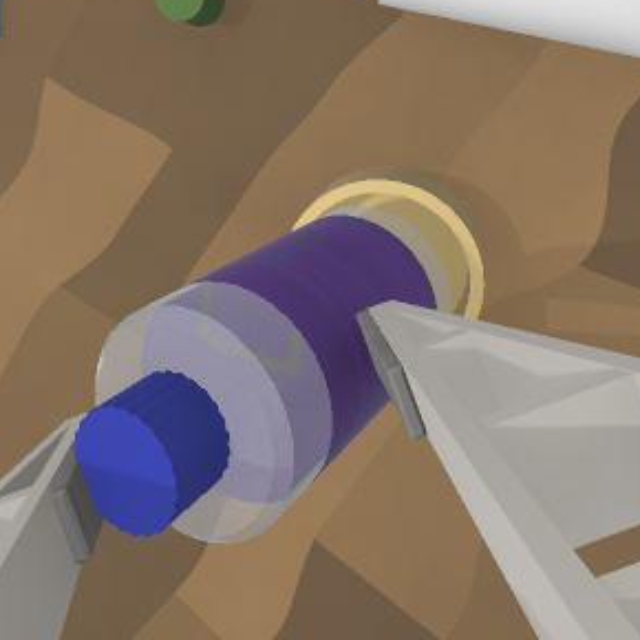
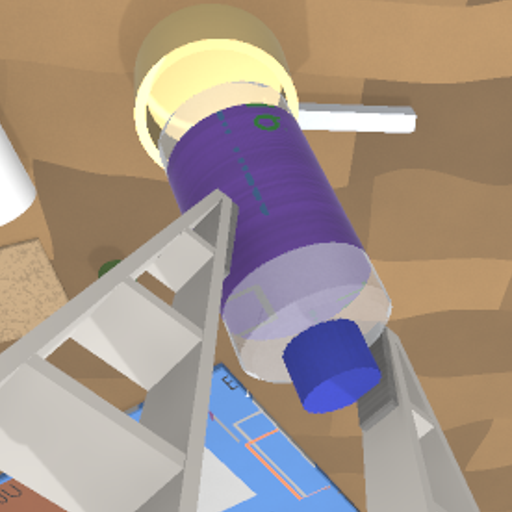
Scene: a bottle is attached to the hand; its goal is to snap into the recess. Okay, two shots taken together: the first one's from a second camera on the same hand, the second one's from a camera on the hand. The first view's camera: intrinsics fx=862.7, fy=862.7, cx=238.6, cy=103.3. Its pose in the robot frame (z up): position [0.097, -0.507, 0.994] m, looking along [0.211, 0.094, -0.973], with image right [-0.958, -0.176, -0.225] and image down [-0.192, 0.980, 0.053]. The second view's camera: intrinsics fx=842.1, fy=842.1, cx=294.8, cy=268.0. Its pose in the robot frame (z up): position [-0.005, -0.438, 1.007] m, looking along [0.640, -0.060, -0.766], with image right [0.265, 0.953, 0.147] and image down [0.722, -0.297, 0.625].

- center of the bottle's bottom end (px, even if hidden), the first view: (372, 287)
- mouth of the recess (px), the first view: (380, 279)
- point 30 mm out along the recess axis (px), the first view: (368, 322)
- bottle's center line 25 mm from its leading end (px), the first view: (314, 330)
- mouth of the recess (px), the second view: (217, 116)
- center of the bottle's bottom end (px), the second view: (223, 129)
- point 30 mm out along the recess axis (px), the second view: (227, 179)
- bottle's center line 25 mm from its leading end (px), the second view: (256, 202)
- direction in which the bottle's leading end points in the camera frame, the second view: [-0.36, -0.77, 0.52]
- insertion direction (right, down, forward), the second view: [-0.15, -0.63, 0.77]
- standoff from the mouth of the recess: 5.6 mm
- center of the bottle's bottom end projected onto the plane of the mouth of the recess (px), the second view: (221, 119)
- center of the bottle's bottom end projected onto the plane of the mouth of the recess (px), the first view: (374, 280)

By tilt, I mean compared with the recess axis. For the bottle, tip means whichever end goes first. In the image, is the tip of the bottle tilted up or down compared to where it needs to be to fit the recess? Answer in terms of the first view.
up

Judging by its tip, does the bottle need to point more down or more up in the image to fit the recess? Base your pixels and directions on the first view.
down

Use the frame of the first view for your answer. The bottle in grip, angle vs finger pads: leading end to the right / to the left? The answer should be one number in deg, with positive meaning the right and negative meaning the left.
33.6

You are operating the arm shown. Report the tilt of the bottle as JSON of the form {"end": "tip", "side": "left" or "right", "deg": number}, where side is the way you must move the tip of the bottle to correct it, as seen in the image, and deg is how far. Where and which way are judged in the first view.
{"end": "tip", "side": "left", "deg": 19.9}

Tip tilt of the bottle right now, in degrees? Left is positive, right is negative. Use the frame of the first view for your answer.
-19.9°
